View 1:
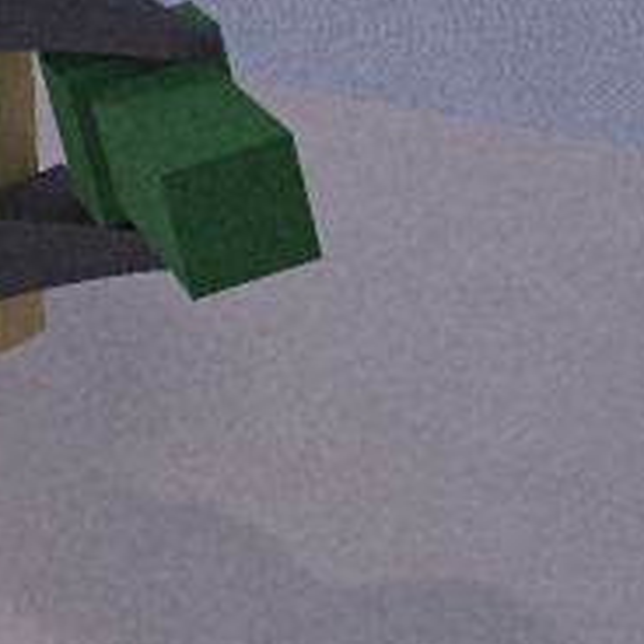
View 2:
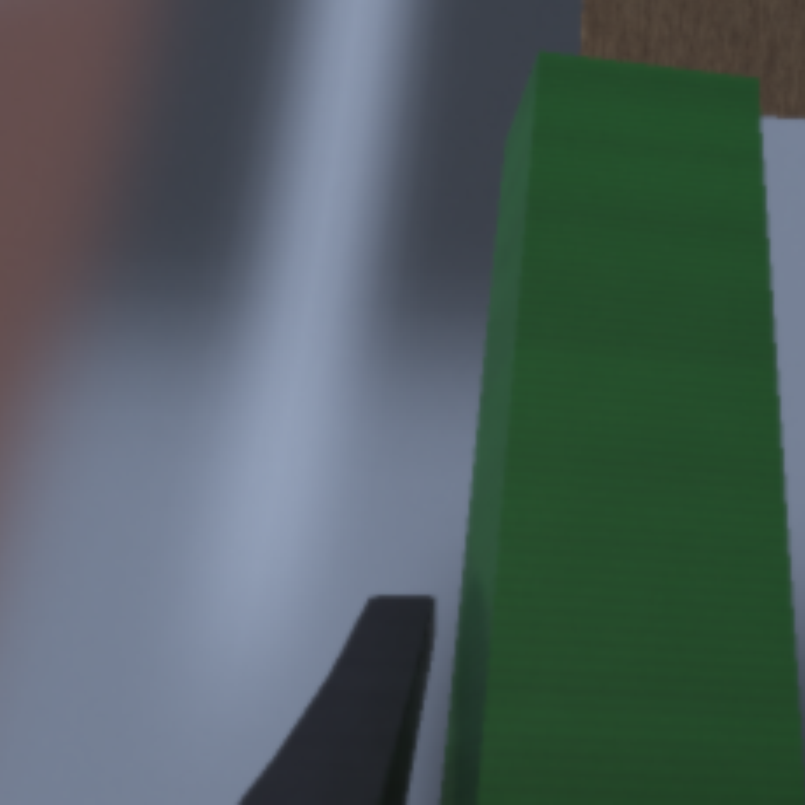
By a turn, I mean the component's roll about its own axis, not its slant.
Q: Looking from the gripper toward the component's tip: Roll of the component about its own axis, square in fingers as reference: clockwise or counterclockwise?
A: Clockwise
